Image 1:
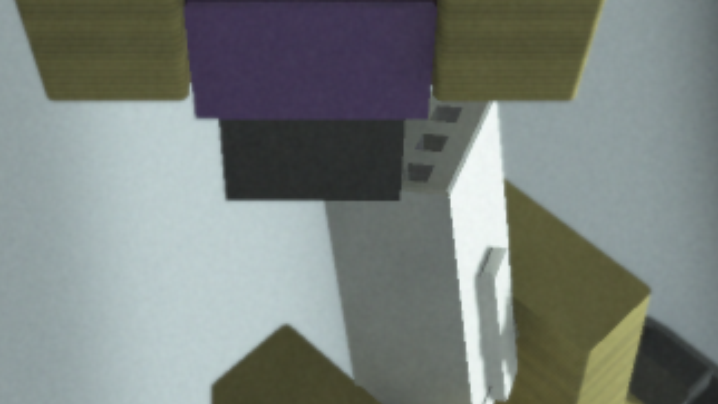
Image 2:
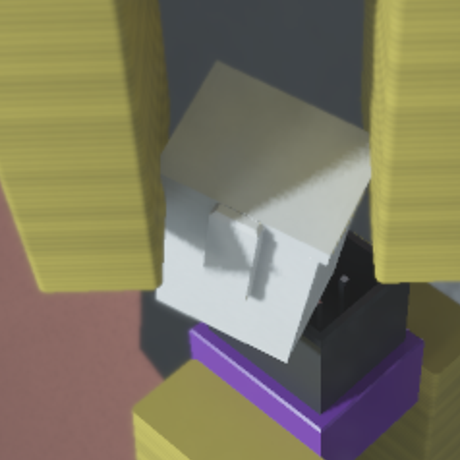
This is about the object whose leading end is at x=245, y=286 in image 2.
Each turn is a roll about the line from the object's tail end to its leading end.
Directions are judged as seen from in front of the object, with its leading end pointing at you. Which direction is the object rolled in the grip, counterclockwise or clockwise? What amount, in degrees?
27 degrees counterclockwise

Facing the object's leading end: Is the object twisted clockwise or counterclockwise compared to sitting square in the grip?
counterclockwise

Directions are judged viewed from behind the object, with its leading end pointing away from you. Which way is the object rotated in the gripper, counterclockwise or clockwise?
clockwise

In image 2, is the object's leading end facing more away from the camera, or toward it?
away

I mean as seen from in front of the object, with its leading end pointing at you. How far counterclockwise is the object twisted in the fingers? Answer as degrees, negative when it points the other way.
27
